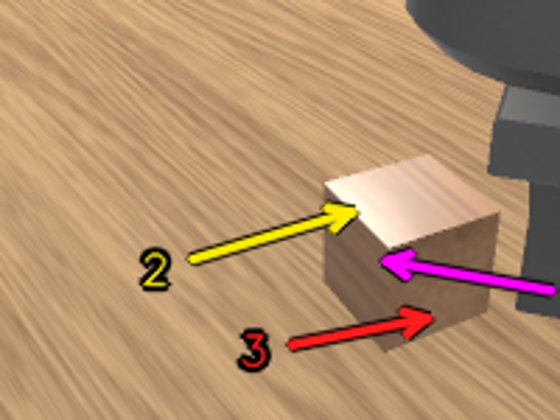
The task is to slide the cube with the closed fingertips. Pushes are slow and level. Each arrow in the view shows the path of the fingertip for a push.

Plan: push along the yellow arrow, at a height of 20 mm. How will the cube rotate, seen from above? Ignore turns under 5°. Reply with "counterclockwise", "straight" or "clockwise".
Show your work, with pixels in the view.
The push goes from (192, 259) to (351, 212).
In the view, it goes mostly right.
The center of mass is at (407, 248). Projected to the push's height, it's at (409, 217).
The push's line passes above the center of mass.
Pushing right, above the center of mass, turns it clockwise.
Answer: clockwise
